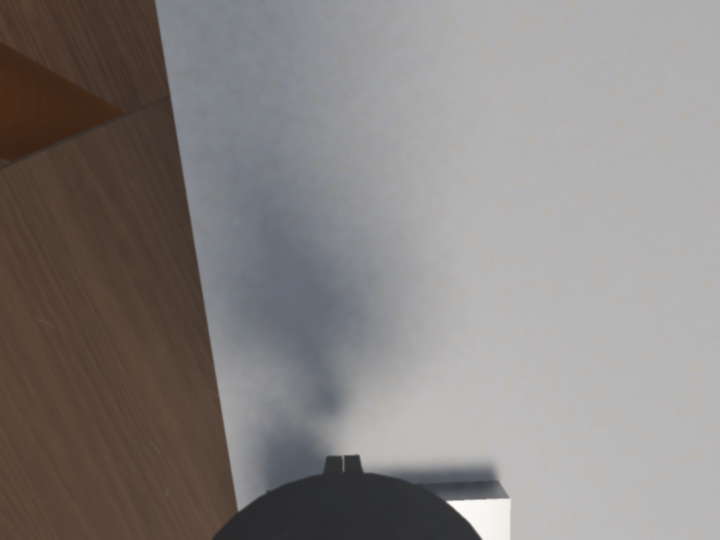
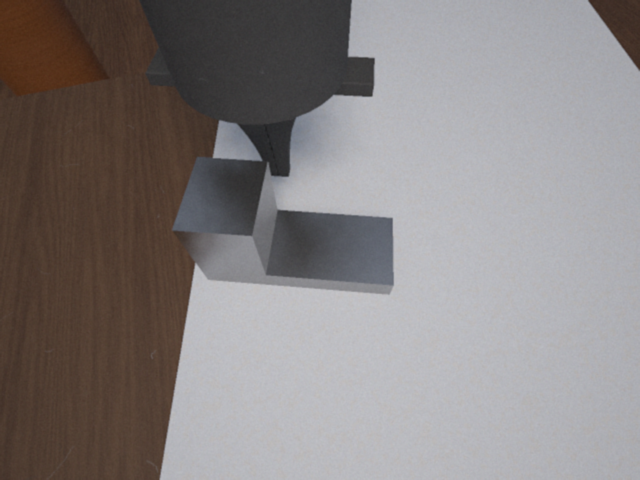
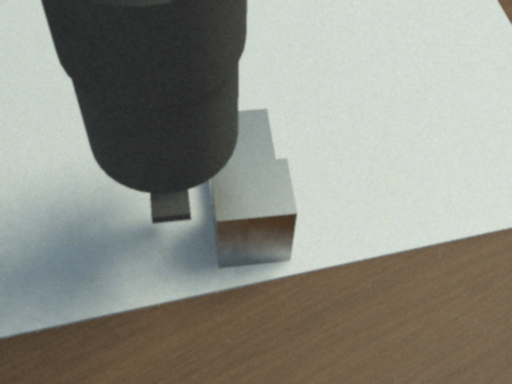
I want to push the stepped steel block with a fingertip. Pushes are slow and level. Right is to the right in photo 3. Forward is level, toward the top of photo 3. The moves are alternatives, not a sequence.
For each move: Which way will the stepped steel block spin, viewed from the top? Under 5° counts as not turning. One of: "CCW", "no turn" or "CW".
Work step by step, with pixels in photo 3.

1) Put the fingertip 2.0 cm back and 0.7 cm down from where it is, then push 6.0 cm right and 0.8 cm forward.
Center of mass: (247, 196)
Path: (171, 245) to (289, 233)
Looking along the push, its line passes 2.0 cm right of the center of mass.
Pushing on the right turns it counterclockwise.
Answer: CCW

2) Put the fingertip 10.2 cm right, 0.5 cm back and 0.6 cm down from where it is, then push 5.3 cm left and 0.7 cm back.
Center of mass: (247, 196)
Path: (370, 222) to (269, 232)
Looking along the push, its line passes 1.9 cm left of the center of mass.
Pushing on the left turns it clockwise.
Answer: CW

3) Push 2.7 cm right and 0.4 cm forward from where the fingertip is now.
Center of mass: (247, 196)
Path: (173, 205) to (226, 199)
The line of the push goes through the center of mass.
That leaves almost no lever to turn it.
Answer: no turn

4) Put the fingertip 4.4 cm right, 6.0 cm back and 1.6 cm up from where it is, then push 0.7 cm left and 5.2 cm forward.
Center of mass: (247, 196)
Path: (260, 300) to (245, 201)
Looking along the push, its line passes 0.3 cm left of the center of mass.
That leaves almost no lever to turn it.
Answer: no turn

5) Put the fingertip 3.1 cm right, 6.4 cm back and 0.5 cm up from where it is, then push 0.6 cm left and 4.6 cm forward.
Center of mass: (247, 196)
Path: (231, 319) to (220, 231)
Looking along the push, its line passes 1.7 cm left of the center of mass.
Pushing on the left turns it clockwise.
Answer: CW
